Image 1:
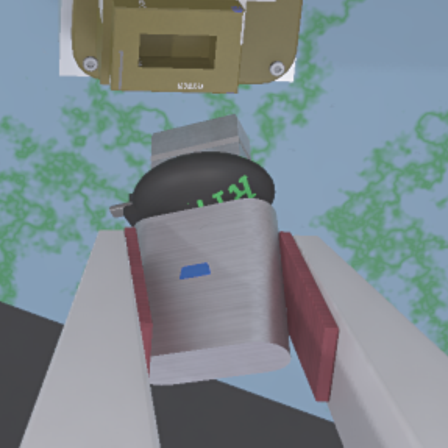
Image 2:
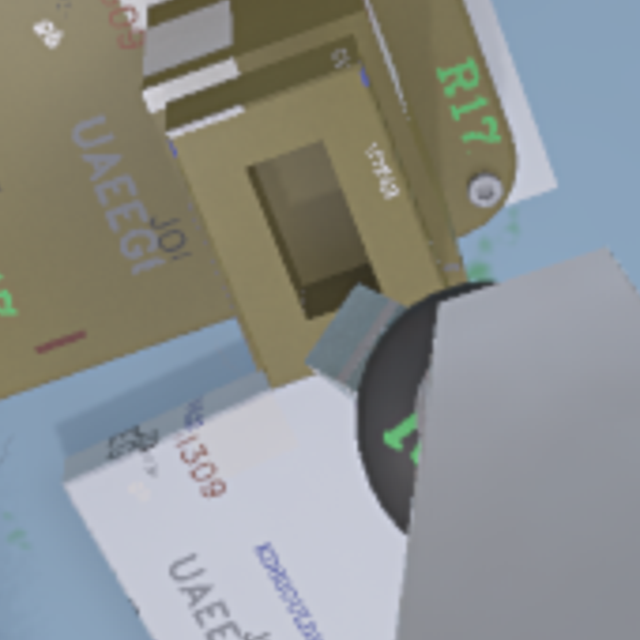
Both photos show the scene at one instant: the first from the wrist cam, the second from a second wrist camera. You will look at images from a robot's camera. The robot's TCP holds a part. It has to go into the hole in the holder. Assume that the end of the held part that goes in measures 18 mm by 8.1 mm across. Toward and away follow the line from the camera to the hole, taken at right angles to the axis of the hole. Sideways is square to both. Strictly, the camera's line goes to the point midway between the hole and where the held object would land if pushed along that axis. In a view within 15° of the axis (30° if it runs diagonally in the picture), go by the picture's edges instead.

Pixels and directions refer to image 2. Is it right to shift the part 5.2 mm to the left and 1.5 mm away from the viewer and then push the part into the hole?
No. Tilt the part's tail end 28° to the left and 2° away from the viewer, pivoting on its tip. Turn it 27° clockwise, as seen from its tail end. Then make that move, and slide it straight in.

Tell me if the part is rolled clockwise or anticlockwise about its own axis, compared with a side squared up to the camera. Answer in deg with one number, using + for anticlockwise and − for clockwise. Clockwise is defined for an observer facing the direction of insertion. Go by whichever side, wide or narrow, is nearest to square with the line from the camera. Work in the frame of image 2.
-9

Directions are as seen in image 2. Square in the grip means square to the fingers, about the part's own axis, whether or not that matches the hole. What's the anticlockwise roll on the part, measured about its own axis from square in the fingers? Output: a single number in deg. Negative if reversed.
28
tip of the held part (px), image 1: [200, 134]
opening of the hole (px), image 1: [177, 51]
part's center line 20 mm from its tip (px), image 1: [203, 217]
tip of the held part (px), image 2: [393, 374]
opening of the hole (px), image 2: [314, 231]
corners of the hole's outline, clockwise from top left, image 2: [244, 167], [322, 139], [383, 294], [306, 321]
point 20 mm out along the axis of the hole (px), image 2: [325, 312]
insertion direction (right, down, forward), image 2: [0.00, -0.30, 0.95]
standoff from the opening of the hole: 38.3 mm
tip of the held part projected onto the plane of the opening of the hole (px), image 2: [362, 210]
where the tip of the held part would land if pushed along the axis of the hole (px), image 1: [177, 73]
